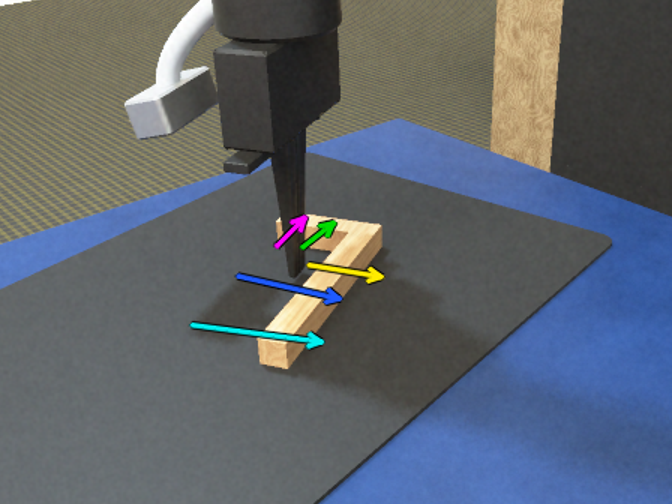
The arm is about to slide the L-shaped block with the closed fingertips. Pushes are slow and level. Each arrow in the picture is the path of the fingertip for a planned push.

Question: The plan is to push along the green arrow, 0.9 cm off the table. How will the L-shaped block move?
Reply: It slides, and turns clockwise by about 10° (seen from above).
